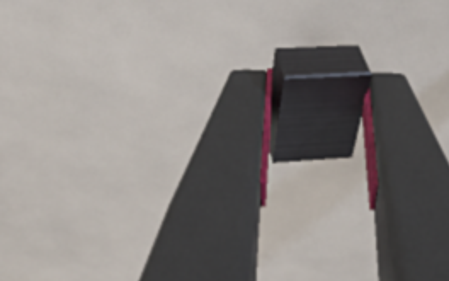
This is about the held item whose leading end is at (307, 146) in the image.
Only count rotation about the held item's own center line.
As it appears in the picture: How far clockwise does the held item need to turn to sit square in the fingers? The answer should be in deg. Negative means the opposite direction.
+13
